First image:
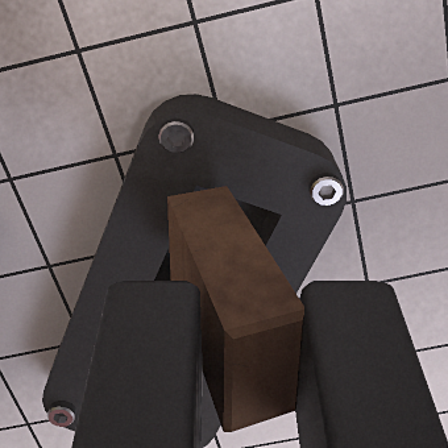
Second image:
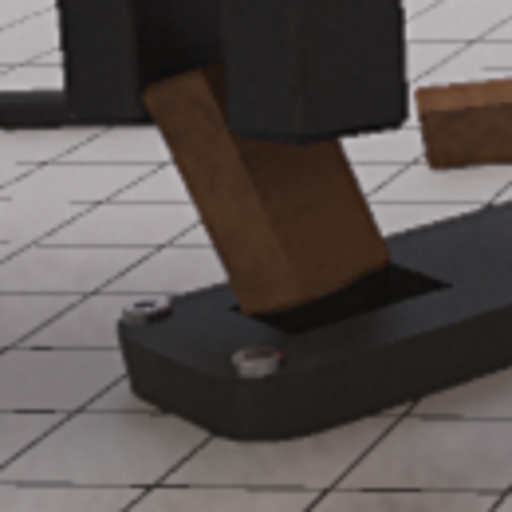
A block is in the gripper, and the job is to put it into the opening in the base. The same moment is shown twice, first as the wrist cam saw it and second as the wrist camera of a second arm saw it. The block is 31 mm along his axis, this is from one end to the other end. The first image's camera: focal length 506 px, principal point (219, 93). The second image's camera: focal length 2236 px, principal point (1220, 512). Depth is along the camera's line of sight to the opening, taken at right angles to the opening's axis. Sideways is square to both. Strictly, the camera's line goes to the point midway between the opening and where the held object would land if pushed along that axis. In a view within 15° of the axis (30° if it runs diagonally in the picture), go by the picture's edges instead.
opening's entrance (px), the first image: (215, 250)
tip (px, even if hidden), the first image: (196, 230)
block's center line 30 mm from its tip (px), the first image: (262, 369)
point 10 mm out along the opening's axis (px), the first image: (215, 287)
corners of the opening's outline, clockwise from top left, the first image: (196, 185), (282, 214), (232, 309), (152, 284)
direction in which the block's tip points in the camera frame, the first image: [-0.32, -0.35, 0.88]
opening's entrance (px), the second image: (341, 296)
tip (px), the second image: (322, 290)
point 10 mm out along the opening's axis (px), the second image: (328, 226)
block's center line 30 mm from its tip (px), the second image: (223, 72)
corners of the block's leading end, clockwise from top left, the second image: (255, 317), (336, 279), (386, 265), (307, 303)
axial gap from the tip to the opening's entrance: 3.7 mm
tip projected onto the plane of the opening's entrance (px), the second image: (327, 317)
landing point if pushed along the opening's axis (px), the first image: (197, 218)
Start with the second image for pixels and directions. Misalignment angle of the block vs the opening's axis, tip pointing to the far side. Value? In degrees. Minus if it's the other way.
-13
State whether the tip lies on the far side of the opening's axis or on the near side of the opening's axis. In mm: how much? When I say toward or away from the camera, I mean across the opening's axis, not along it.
near side, 7.6 mm
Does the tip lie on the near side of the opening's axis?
yes
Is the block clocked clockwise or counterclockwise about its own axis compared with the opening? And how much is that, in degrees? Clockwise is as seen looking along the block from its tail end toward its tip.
counterclockwise, 22°
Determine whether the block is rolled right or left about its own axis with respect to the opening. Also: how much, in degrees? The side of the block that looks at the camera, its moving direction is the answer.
right, 22°
